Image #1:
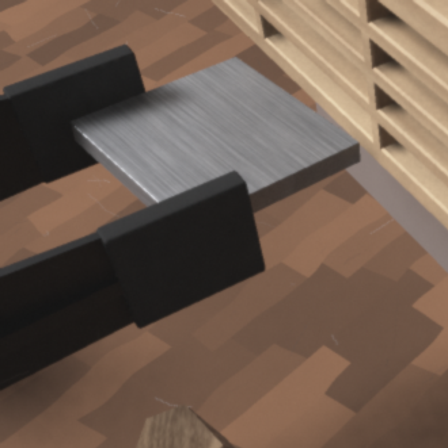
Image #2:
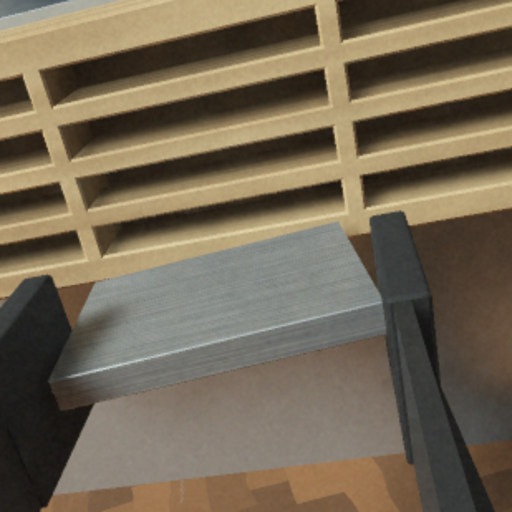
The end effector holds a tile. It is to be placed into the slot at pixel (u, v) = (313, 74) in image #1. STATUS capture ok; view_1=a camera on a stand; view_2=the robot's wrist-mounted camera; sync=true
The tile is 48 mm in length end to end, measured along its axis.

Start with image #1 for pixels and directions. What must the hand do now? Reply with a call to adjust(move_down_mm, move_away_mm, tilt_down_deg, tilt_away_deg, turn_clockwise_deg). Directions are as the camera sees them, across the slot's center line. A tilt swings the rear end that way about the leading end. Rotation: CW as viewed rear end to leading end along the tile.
adjust(-5.5, -5.4, -1, 8, 2)
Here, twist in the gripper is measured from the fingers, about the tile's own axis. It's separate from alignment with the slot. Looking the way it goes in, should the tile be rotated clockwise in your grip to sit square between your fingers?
Yes
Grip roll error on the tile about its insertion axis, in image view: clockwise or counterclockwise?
counterclockwise
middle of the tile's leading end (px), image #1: [295, 106]
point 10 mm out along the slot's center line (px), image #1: [278, 88]
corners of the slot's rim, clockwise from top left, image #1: [260, 15], [369, 116], [371, 139], [265, 38]
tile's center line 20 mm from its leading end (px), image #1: [228, 135]
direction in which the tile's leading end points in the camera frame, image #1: [0.75, -0.47, 0.46]
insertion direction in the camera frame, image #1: [0.83, -0.45, 0.34]
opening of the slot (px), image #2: [217, 220]
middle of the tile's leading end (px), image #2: [218, 264]
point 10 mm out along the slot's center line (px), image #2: [212, 237]
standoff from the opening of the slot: 6 mm
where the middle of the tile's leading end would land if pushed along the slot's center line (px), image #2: [220, 253]
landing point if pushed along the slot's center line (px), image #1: [315, 98]
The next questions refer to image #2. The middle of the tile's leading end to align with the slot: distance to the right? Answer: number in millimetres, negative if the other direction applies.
-3
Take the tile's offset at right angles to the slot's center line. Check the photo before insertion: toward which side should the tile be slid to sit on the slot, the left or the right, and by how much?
The left, 3 mm
